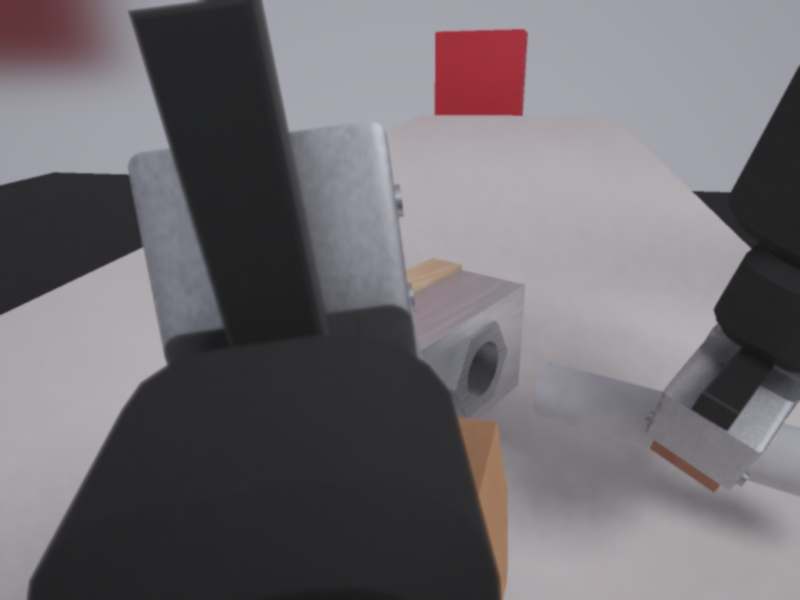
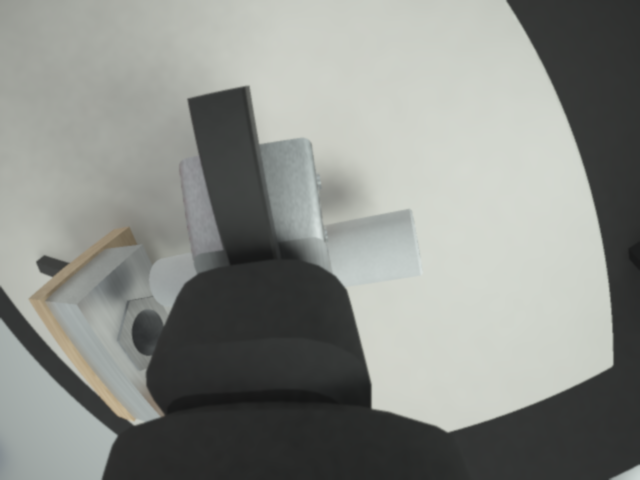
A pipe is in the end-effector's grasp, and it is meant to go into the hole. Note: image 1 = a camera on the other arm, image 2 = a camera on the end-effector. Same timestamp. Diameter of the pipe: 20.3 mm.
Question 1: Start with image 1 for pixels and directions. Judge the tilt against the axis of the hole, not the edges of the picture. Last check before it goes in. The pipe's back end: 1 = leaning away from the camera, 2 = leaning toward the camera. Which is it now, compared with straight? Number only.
1
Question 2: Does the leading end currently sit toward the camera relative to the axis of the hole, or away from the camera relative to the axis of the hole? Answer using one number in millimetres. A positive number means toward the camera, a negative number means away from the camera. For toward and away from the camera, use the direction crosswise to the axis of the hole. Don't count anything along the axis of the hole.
-22.4
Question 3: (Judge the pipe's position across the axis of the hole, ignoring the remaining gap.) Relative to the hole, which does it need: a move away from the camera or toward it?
toward
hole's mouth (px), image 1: x=483, y=369
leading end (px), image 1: x=543, y=387
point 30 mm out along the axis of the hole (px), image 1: x=562, y=396
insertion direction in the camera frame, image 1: [-0.78, -0.23, 0.58]
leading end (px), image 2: x=167, y=282
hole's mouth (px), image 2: x=148, y=332
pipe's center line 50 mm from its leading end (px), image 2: x=270, y=266
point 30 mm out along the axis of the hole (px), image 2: x=200, y=337
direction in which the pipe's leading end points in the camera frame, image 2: [-0.94, 0.17, 0.30]
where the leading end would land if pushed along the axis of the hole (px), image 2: x=143, y=282
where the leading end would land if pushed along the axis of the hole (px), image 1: x=507, y=375
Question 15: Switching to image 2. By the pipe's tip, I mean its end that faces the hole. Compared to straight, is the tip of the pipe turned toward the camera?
No
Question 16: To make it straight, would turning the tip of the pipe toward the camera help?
Yes
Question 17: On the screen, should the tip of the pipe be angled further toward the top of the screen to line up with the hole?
Yes
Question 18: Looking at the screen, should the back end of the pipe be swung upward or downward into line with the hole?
downward
